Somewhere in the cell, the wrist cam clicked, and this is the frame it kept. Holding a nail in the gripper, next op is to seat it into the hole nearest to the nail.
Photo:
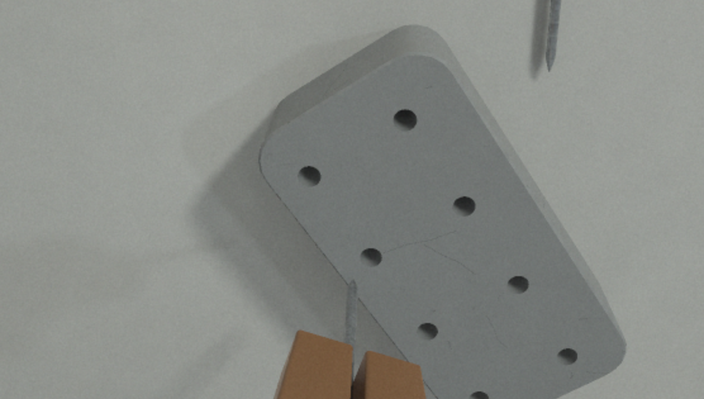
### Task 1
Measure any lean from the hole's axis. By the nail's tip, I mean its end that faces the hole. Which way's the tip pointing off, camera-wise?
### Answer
Away from the camera.
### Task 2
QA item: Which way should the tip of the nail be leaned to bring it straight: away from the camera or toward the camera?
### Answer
The tip should be leaned 3° toward the camera.
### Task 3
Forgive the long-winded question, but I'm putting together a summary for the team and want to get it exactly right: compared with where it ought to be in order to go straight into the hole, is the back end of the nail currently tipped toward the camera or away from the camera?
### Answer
Toward
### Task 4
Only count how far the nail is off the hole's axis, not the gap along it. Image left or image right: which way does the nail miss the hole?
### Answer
Image left
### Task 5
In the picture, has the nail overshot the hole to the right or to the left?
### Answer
It has overshot to the left.
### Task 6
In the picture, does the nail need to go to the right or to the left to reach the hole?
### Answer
It needs to go to the right.
